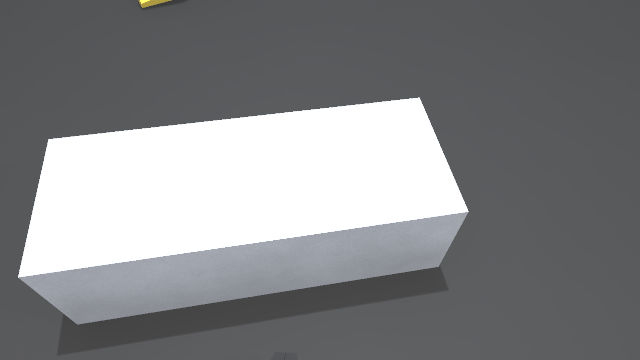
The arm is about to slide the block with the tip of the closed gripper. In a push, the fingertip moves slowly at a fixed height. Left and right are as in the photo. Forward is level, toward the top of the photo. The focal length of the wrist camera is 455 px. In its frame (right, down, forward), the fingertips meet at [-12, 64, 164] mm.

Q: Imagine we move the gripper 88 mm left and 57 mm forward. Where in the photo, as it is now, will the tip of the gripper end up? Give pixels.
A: [87, 218]

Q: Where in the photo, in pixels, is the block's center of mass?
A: [254, 206]

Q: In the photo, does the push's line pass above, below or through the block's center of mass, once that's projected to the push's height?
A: Below it

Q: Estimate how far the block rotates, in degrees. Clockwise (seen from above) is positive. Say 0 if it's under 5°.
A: 23
